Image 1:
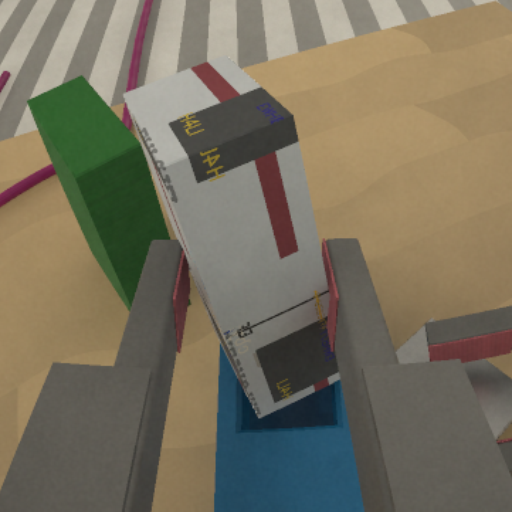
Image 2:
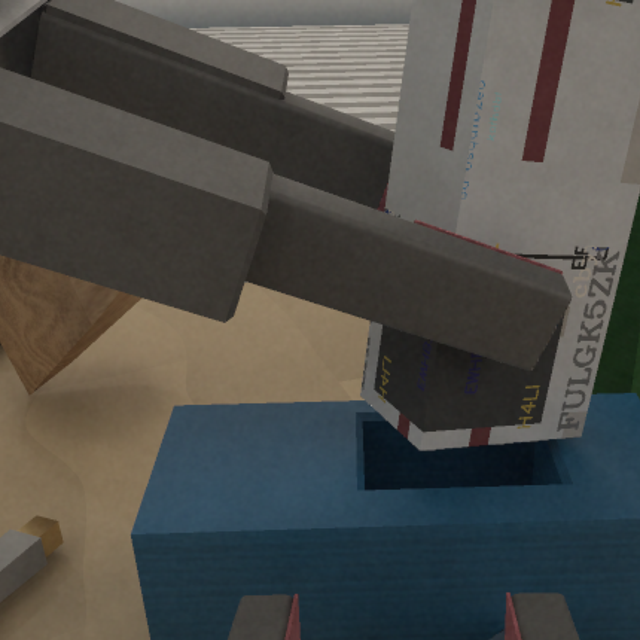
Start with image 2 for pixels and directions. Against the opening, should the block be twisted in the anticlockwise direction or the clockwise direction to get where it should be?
clockwise
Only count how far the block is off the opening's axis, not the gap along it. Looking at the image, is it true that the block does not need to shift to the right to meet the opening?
Yes
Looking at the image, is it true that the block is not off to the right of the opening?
No
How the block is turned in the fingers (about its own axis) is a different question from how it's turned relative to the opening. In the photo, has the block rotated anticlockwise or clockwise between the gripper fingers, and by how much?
It has rotated 22° anticlockwise between the fingers.
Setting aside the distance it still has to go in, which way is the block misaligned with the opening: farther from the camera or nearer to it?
Farther
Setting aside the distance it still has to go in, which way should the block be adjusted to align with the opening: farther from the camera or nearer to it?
Nearer
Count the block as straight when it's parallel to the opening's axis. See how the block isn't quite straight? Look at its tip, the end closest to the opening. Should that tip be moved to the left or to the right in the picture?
Right
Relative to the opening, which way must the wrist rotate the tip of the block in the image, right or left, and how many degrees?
Right, 8 degrees
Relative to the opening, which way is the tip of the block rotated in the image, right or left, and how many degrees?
Left, 8 degrees
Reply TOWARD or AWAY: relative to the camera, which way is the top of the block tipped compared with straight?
AWAY
